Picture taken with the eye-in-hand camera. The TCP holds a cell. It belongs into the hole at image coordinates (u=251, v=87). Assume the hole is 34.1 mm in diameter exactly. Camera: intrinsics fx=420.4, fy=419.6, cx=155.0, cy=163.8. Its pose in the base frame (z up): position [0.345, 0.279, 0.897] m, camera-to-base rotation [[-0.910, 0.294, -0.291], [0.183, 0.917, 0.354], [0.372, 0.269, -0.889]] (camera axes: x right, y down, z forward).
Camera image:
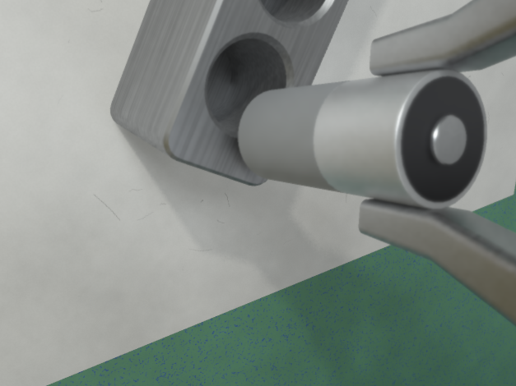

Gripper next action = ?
Tilt the cell's back end 11° toward the bottom of the picture, pivoting on its tip. Move the cell 14.4 mm toward the top of the picture and 12.0 mm nearer to the camera. Then push it straight in.
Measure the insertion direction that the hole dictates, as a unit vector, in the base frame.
[0.00, 0.00, -1.00]
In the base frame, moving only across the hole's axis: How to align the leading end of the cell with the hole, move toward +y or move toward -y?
-y
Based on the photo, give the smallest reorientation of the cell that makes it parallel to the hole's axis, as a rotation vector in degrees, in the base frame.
[-10, 4, 0]
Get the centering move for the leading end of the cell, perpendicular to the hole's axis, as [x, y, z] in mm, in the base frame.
[4.1, -18.2, 0.0]
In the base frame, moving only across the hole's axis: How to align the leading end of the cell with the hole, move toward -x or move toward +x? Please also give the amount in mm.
4.1 mm +x
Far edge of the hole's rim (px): (287, 97)
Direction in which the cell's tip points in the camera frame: [-0.39, -0.08, 0.92]
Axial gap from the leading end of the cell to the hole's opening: 6.0 mm
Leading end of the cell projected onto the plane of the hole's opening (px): (265, 131)
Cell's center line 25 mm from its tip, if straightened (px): (325, 151)
